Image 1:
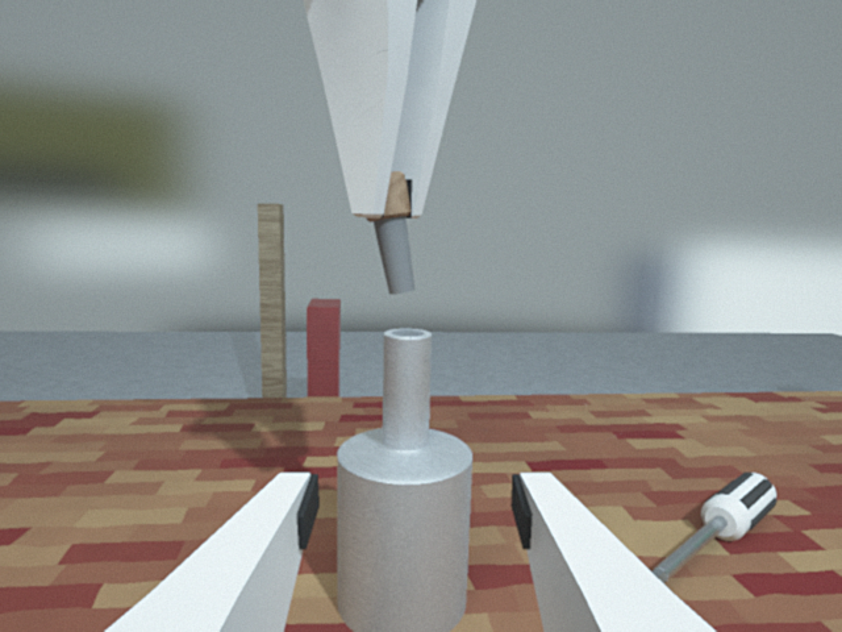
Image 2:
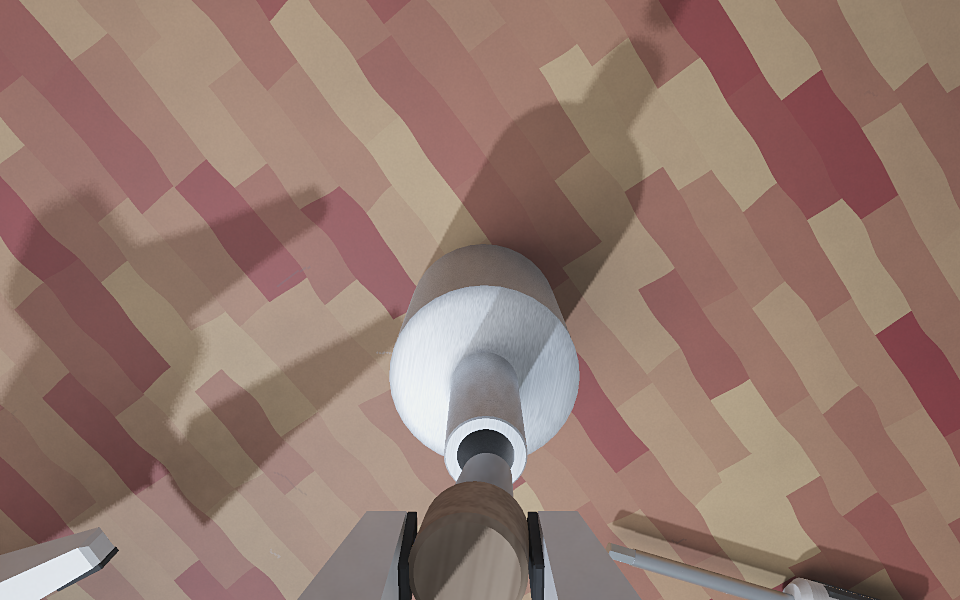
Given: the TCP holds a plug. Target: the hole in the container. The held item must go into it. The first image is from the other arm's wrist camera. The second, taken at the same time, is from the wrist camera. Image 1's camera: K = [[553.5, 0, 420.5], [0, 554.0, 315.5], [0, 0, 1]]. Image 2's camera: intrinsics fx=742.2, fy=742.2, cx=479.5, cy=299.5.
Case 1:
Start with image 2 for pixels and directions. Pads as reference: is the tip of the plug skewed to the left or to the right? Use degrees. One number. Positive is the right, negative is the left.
4
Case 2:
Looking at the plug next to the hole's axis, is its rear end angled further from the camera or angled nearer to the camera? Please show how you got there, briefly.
Tip at (486, 478)
30 mm back along its center line: (474, 536)
If it were straight, that would be at (488, 569)
The difference has a component of 31.2 px nearer to the camera
At about 5.65 px/mm, that's 31.2 / 5.65 = 5.5 mm
Its rear end leans asin(5.5 / 30) = 11° that way, so its tip points further from the camera
Answer: Nearer
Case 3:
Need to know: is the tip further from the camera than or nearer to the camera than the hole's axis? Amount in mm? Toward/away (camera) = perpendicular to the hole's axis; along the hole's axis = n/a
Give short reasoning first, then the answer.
Image 2: tip at (486, 478), hole at (485, 455)
Image 1: tip at (402, 291), hole at (407, 333)
Let g be the gap along the axis, d the offset away from image 2's camera, and s the offset to the right in image 2
s ≈ 0.1 mm
In image 2 it looks 4.3 mm out along the axis: 0.44 g + 0.9 d = 4.3
In image 1 it looks 15.6 mm out along the axis: 0.98 g - 0.1 d + 0.18 s = 15.6
Solving: g = 15.6 mm, d = -2.9 mm
Answer: Nearer, 2.9 mm
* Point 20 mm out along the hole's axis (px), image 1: (408, 281)
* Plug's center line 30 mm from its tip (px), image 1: (388, 212)
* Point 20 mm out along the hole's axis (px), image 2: (486, 502)
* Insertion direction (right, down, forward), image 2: [0.00, -0.25, 0.97]
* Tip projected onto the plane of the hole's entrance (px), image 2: (486, 443)
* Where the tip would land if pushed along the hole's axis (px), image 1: (401, 332)
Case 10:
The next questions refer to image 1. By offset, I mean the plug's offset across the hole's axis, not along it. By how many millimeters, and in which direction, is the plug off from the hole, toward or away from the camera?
1.6 mm away from the camera
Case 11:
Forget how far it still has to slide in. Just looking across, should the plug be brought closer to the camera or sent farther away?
closer
